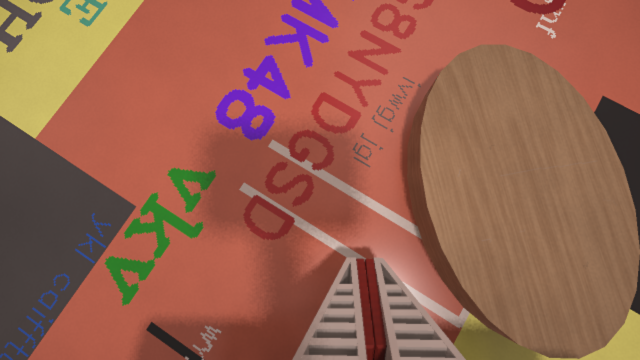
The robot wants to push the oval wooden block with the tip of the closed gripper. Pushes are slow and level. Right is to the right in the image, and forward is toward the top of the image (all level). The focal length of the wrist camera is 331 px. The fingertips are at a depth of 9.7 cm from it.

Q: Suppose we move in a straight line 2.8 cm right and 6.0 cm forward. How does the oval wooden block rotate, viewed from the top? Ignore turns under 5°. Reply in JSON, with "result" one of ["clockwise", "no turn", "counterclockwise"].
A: {"result": "clockwise"}
